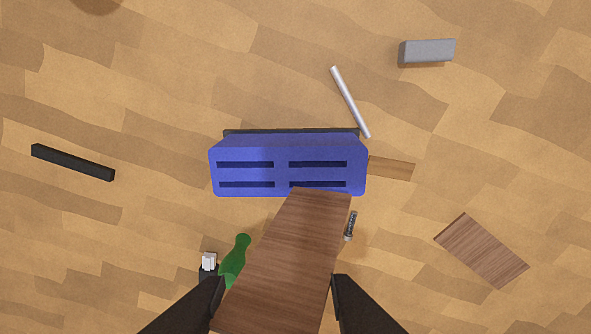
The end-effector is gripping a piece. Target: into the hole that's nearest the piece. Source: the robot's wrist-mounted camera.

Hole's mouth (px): (317, 184)
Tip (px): (321, 192)
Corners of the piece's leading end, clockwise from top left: (293, 186), (352, 193), (351, 198), (294, 190)
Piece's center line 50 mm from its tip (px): (297, 248)
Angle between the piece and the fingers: 21°
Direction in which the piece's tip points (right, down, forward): [0.32, -0.47, 0.82]
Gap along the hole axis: 13.4 mm
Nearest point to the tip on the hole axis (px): (318, 192)
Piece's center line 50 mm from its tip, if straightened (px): (328, 238)
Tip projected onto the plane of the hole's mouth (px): (320, 183)
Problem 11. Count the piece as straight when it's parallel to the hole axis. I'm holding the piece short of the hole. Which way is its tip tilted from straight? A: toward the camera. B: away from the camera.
A
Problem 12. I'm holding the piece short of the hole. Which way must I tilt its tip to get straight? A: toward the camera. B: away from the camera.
B
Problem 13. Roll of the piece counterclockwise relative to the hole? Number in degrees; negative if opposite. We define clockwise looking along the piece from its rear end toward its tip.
0
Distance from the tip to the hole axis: 2.3 mm
